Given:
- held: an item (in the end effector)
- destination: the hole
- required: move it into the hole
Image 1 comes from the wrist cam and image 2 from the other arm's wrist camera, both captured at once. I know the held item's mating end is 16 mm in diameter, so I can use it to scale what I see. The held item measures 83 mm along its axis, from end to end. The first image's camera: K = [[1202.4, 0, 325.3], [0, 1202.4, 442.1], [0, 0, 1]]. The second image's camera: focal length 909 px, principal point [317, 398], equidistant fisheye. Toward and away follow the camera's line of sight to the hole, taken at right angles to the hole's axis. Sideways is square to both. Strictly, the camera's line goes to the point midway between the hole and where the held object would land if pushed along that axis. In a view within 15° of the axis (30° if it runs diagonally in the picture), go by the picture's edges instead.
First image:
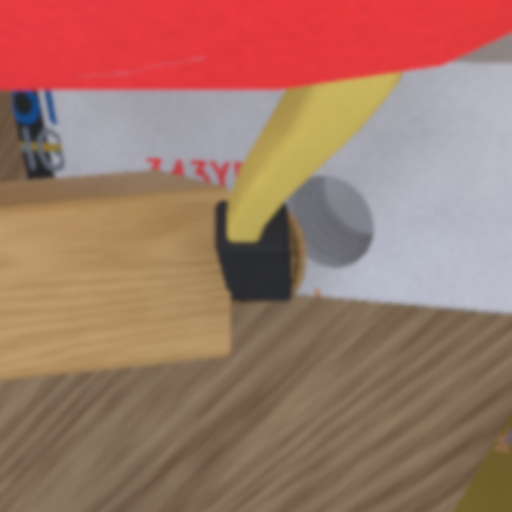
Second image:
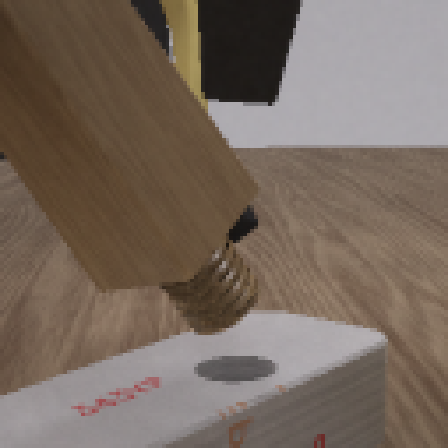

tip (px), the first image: [281, 252]
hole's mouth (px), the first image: [328, 222]
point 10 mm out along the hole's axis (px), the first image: [304, 243]
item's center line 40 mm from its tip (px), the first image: [50, 274]
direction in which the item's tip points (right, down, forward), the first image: [0.82, -0.17, 0.55]
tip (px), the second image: [226, 308]
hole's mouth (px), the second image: [235, 368]
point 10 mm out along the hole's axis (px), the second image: [234, 319]
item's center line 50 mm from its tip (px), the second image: [76, 93]
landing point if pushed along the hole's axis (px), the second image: [228, 372]
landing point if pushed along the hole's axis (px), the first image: [313, 225]
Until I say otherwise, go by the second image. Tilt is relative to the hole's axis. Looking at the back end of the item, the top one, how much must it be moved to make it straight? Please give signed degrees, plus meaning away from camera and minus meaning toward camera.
+17.7°
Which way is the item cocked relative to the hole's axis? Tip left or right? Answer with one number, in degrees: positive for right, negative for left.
29.2
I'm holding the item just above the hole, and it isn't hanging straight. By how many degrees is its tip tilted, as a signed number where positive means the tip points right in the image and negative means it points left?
29.2°
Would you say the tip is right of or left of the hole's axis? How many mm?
left, 1.4 mm
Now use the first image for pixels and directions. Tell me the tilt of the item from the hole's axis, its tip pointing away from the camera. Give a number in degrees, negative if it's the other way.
-18.6
